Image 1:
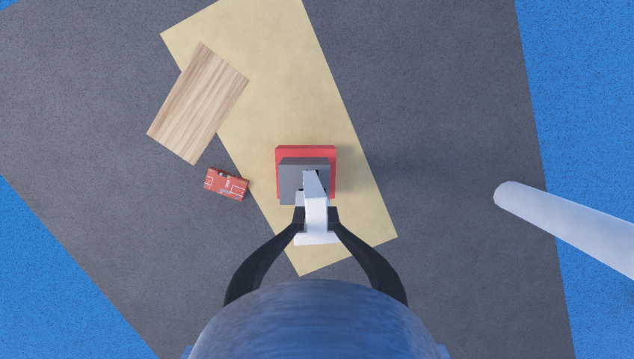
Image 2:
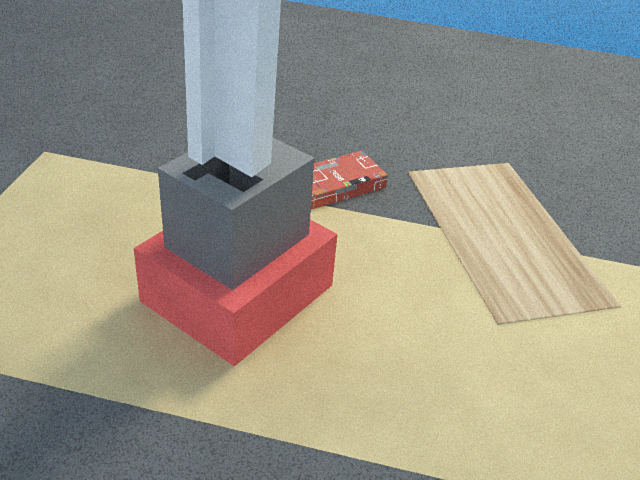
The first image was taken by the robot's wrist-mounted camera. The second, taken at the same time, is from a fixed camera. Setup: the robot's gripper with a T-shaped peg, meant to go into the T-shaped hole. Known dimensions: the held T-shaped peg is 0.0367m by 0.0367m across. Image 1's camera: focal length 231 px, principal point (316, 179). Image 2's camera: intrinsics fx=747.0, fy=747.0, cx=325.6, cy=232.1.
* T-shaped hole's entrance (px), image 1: (312, 183)
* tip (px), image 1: (309, 183)
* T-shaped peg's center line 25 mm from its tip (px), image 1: (310, 188)
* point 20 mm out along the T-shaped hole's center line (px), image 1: (312, 187)
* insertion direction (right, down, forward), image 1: [-0.02, -0.28, 0.96]
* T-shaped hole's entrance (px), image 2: (229, 172)
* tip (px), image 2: (235, 157)
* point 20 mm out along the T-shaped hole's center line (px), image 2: (228, 142)
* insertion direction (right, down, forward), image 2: [-0.07, 0.78, 0.62]
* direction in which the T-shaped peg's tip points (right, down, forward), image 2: [-0.10, 0.71, 0.69]
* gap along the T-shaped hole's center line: 9.2 mm
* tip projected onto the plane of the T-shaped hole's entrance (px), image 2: (235, 171)
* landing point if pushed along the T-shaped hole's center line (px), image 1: (309, 181)
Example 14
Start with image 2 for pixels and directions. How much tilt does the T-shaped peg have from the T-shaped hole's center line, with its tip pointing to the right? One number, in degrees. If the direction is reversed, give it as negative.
-1.1
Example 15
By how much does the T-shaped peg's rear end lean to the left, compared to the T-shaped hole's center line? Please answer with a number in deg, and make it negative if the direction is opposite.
-1.1
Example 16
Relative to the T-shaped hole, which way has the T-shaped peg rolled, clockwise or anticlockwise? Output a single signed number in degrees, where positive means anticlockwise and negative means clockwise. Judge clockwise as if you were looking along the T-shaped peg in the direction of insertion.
2.6
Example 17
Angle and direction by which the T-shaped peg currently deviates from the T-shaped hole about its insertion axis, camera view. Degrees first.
2.6° counterclockwise
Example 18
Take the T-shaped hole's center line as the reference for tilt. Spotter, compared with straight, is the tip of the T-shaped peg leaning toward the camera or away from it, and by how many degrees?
Away from the camera, 5.8°
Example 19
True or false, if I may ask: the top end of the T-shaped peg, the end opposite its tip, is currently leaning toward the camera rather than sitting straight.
True
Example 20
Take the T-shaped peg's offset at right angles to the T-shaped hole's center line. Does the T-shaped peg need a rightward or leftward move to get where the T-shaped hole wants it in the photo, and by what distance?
Leftward, 3.7 mm
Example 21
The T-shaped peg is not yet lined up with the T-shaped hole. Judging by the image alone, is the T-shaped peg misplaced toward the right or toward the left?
Toward the right
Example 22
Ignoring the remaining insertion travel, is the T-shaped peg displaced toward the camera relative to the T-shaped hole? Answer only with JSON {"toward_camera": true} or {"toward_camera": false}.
{"toward_camera": false}
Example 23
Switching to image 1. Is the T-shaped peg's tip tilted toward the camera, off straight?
No.
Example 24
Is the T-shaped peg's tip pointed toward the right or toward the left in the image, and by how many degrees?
Toward the left, 3.2°
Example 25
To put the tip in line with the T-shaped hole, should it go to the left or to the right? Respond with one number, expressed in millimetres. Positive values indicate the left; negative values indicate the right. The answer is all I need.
-3.7
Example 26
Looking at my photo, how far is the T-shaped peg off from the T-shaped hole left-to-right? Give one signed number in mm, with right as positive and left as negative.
-3.7 mm
